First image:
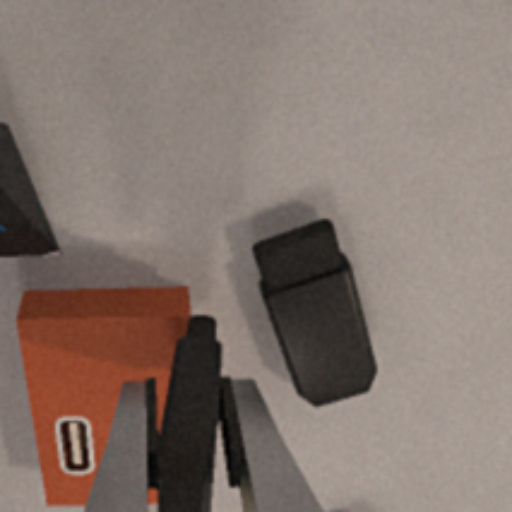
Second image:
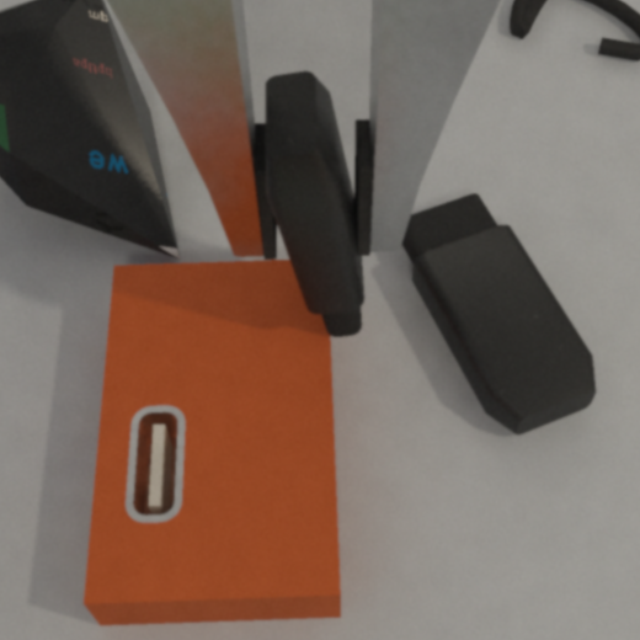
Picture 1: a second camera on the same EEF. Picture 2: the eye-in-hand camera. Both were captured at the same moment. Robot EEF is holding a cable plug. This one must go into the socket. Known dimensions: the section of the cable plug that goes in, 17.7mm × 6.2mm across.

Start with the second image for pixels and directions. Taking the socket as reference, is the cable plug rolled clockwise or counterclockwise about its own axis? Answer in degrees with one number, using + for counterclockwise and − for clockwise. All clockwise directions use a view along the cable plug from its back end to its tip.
0
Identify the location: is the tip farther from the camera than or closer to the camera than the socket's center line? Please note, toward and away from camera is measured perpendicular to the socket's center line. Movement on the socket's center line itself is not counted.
farther
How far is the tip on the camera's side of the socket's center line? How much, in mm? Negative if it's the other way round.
-26
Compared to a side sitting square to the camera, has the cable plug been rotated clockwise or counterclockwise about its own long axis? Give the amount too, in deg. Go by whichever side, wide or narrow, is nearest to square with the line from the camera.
clockwise, 11 degrees
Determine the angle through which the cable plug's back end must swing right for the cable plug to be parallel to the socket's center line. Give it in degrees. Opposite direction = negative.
9
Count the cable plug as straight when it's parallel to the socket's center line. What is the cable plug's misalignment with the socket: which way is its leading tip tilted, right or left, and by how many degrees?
Right, 9 degrees
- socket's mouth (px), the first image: (75, 446)
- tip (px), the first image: (201, 347)
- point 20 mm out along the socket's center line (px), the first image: (68, 508)
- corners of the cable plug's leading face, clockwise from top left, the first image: (188, 313), (217, 315), (214, 378), (187, 376)
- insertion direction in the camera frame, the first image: [-0.01, -0.59, 0.81]
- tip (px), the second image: (342, 293)
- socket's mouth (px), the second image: (156, 462)
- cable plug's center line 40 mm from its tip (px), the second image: (299, 144)
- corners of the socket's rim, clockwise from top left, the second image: (139, 412), (178, 411), (173, 514), (132, 516)
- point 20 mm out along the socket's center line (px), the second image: (134, 405)
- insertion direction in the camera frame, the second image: [0.02, 0.51, 0.86]
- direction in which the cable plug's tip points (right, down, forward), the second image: [0.17, 0.49, 0.86]
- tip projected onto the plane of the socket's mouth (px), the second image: (342, 295)
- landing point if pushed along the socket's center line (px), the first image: (201, 345)
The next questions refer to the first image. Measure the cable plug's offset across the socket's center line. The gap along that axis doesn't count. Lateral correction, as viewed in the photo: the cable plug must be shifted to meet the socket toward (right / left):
Left
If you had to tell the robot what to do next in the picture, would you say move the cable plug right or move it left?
I'd say move it left.
